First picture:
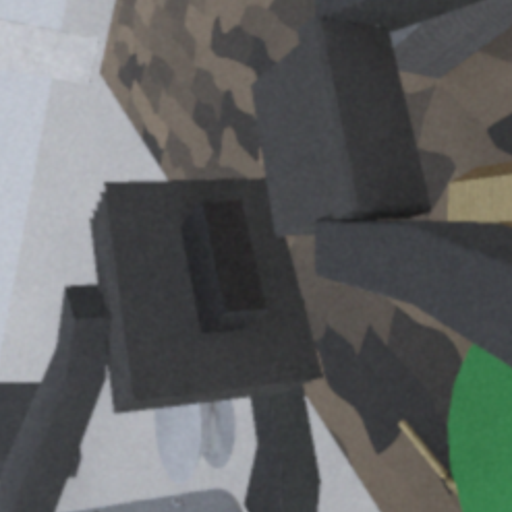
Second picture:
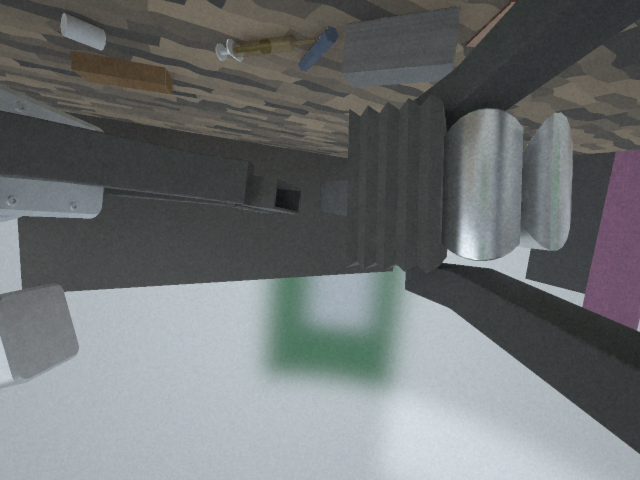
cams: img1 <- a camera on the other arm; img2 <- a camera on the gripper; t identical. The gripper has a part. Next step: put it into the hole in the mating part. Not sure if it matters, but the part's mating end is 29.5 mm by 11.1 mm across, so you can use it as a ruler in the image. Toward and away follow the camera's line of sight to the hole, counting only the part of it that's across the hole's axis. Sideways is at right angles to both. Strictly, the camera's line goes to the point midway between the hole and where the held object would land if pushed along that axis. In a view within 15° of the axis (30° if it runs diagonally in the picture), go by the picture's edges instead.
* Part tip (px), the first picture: (233, 253)
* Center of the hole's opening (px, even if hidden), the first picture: (291, 159)
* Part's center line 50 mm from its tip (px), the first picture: (174, 311)
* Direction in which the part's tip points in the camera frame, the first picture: [0.22, -0.43, -0.88]
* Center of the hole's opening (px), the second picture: (289, 198)
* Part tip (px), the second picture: (334, 201)
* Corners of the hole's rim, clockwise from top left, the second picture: (278, 180), (300, 191), (298, 212), (274, 206)
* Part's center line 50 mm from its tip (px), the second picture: (463, 196)
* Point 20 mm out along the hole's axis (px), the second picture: (327, 202)
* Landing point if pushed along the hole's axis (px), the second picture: (277, 195)
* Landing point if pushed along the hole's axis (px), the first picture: (301, 226)

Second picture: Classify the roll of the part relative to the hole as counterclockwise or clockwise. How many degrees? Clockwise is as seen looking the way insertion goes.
0 degrees

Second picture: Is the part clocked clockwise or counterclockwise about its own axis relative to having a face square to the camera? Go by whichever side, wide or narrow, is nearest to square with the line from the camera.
Clockwise

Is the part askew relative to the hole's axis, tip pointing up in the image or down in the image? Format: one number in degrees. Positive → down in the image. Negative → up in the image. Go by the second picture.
7

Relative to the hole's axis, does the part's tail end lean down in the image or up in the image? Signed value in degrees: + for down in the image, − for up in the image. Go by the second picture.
-7

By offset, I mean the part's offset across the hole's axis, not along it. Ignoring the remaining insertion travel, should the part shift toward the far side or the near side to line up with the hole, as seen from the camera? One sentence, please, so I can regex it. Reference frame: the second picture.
It should shift toward the far side.

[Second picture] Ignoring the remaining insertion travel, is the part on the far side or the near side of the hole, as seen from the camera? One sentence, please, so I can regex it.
It is on the near side.

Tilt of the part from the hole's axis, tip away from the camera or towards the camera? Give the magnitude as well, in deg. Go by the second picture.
Away, 9 degrees

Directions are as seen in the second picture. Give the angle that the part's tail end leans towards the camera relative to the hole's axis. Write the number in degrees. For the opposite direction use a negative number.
9
